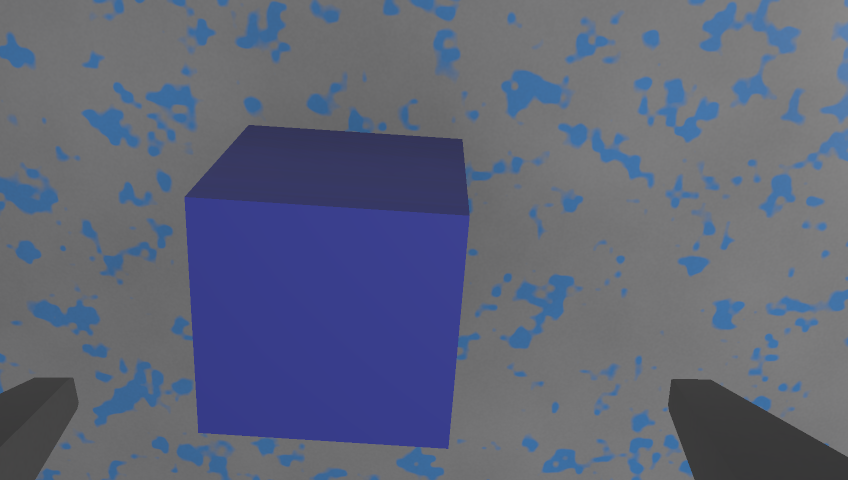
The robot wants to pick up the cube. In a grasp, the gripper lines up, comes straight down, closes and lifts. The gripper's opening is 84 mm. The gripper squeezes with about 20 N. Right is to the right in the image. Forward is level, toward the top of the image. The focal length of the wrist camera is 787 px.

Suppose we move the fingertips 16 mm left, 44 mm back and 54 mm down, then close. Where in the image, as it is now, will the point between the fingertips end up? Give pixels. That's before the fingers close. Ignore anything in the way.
(322, 423)

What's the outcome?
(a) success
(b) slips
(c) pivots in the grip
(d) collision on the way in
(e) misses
e
